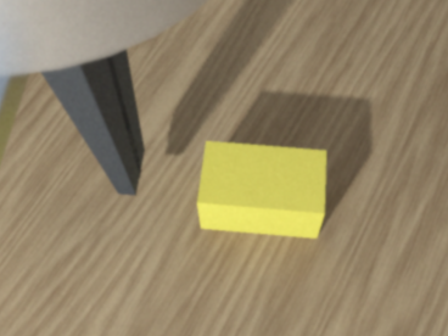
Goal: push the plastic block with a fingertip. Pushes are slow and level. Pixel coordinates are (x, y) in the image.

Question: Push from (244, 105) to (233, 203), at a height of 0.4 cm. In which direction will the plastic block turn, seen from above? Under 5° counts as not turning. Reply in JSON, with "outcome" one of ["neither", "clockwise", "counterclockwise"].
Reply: {"outcome": "counterclockwise"}
